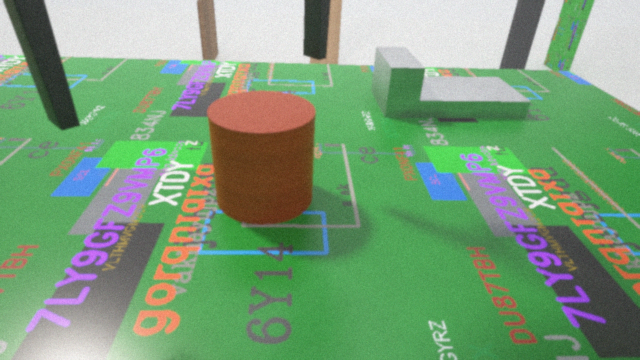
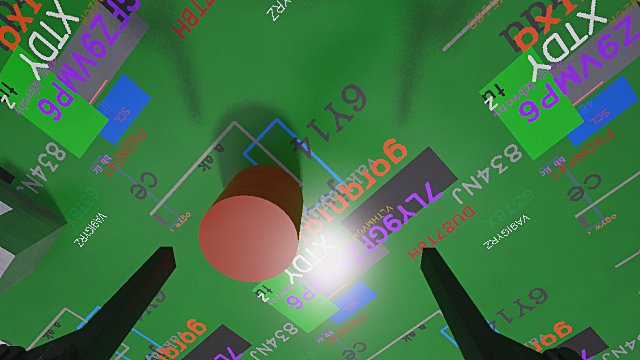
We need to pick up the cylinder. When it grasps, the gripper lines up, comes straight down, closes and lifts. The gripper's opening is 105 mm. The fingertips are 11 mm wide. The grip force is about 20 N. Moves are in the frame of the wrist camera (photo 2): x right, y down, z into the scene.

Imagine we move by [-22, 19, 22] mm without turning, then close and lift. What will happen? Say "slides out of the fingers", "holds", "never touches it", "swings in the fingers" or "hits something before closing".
never touches it

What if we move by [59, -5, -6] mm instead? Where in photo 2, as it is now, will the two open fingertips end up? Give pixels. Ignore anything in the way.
[312, 247] and [571, 248]

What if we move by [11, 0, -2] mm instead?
[199, 258] and [450, 259]
